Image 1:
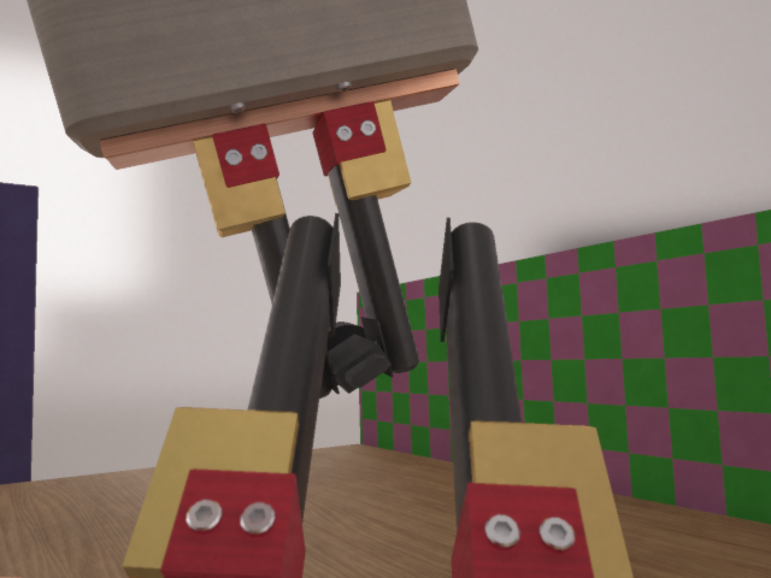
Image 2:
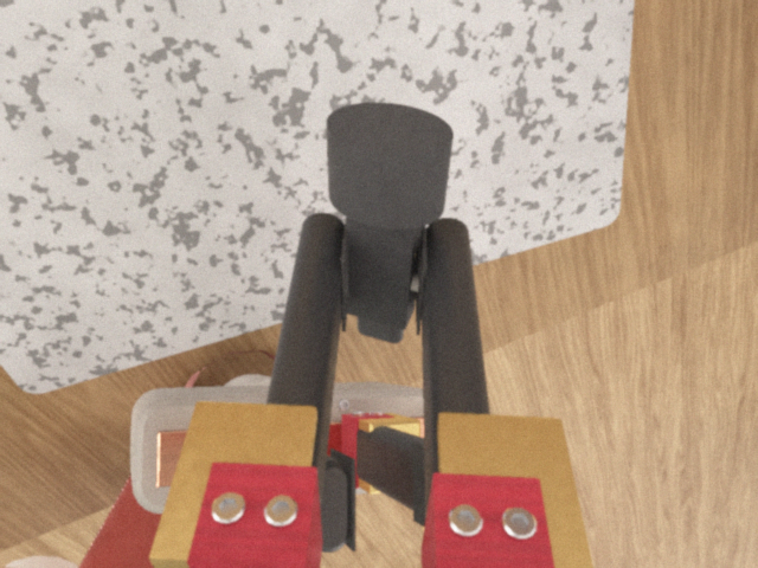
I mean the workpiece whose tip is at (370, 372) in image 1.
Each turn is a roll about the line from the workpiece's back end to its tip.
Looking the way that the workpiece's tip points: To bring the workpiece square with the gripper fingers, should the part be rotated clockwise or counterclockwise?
Counterclockwise
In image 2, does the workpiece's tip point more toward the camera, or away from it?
Away
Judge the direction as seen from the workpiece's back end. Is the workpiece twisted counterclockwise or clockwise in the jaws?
Clockwise
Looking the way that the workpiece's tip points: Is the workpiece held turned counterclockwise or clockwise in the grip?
Clockwise
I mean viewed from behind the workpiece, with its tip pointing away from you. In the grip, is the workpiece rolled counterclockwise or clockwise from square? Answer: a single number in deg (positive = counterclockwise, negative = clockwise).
-17.3
